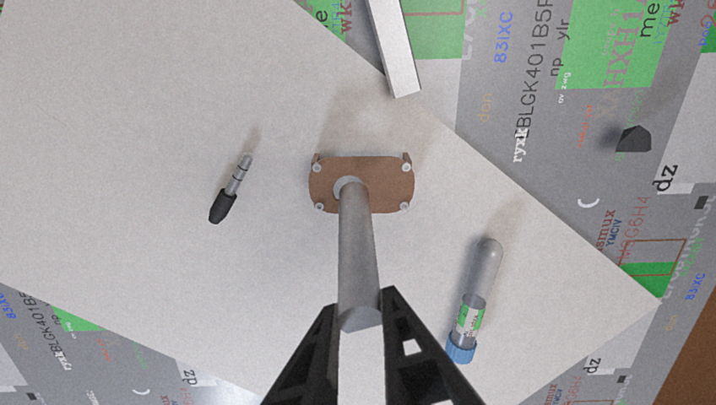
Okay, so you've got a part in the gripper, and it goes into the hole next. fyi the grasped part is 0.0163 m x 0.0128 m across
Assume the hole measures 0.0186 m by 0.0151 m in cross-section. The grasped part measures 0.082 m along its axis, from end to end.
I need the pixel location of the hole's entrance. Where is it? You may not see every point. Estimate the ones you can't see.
(349, 191)
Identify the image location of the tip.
(353, 194)
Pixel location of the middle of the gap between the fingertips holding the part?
(360, 300)
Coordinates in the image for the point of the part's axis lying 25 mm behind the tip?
(355, 222)
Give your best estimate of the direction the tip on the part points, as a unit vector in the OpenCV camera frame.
[-0.05, -0.57, 0.82]
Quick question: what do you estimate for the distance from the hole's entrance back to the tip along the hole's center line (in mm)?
9.7
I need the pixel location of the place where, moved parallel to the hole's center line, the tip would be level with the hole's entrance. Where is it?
(354, 187)
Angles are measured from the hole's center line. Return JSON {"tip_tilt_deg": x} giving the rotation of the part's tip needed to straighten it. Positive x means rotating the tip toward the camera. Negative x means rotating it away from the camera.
{"tip_tilt_deg": -9}
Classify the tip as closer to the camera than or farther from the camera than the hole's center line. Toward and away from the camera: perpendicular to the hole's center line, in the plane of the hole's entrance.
closer
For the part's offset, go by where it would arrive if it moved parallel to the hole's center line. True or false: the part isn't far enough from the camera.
True
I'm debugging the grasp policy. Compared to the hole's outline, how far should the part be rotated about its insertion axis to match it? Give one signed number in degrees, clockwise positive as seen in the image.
20°
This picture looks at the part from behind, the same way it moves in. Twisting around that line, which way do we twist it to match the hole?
Clockwise.
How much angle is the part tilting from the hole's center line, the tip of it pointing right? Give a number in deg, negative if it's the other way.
-2
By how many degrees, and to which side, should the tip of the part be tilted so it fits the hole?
2° to the right
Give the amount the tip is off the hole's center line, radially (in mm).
3.5
